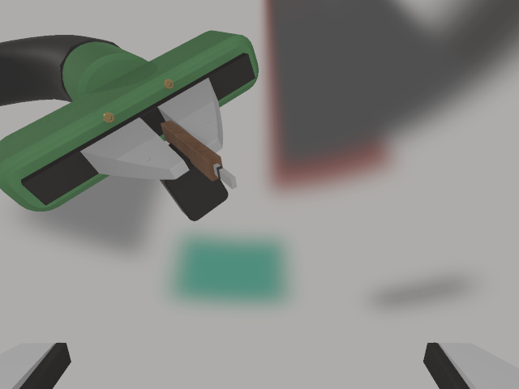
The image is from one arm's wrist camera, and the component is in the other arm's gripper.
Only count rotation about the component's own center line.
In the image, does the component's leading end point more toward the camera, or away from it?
Toward
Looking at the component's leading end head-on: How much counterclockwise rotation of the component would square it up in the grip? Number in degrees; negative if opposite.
14
